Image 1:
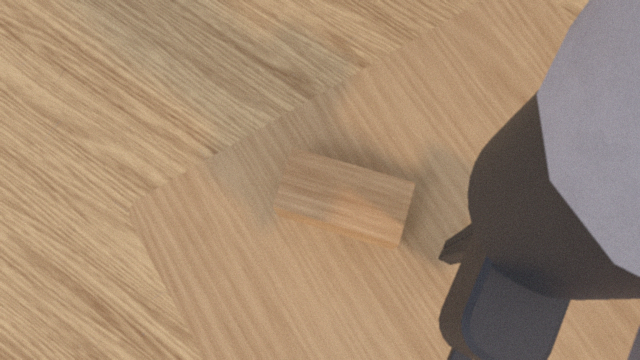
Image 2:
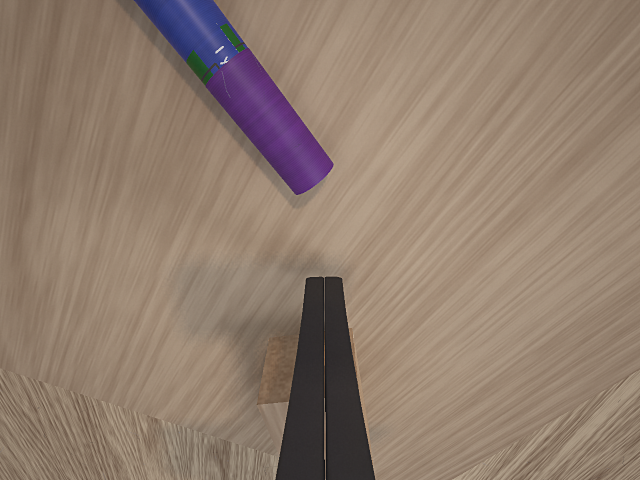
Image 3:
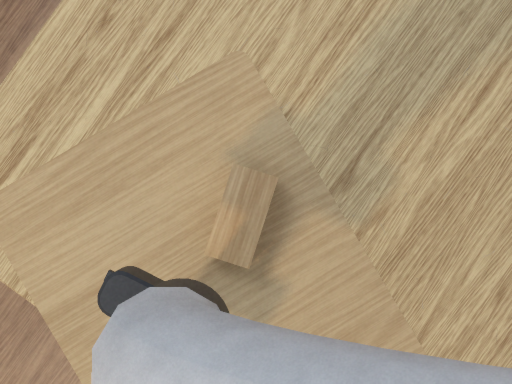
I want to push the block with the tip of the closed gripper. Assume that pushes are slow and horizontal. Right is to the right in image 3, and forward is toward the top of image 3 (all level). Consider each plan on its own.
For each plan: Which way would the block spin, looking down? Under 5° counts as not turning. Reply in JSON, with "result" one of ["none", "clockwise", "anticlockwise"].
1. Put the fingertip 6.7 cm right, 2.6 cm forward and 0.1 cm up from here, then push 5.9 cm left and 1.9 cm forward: {"result": "clockwise"}
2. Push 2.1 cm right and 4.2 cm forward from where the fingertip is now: {"result": "none"}
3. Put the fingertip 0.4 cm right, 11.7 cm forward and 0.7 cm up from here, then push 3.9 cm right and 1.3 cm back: {"result": "clockwise"}
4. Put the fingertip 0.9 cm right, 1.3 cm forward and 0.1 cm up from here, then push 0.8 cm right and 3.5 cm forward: {"result": "clockwise"}
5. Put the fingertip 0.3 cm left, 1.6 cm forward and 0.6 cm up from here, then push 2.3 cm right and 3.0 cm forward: {"result": "none"}
